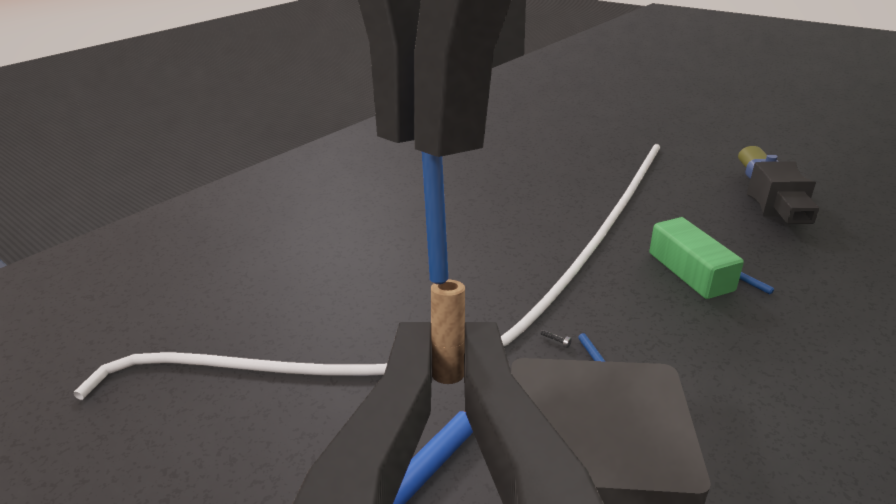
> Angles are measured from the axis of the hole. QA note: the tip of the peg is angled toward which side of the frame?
Right

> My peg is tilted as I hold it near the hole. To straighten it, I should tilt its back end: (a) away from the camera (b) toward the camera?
b

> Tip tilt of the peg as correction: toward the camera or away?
As correction, the tip should be tilted 3° away from the camera.

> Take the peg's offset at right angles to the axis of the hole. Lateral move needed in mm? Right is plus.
2 mm
